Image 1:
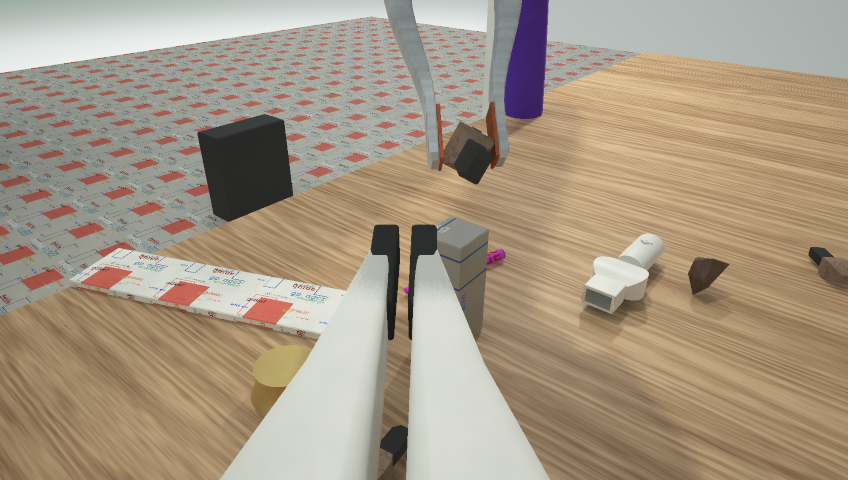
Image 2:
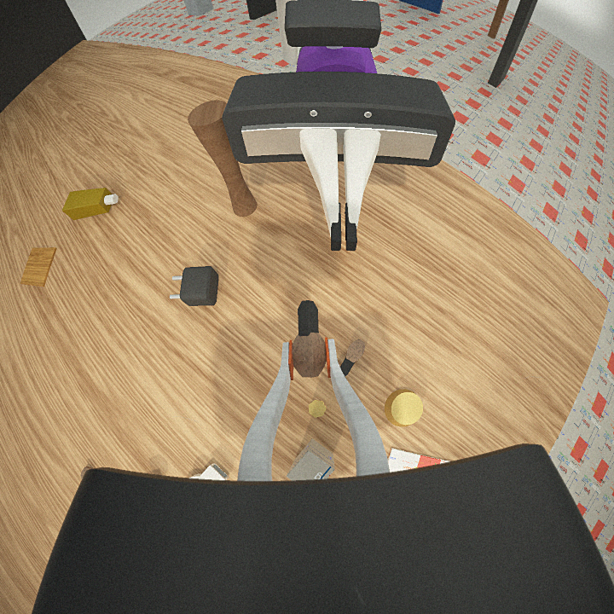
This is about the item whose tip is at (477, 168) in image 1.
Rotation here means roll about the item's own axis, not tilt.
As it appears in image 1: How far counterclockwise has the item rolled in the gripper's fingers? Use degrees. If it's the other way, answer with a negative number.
-30
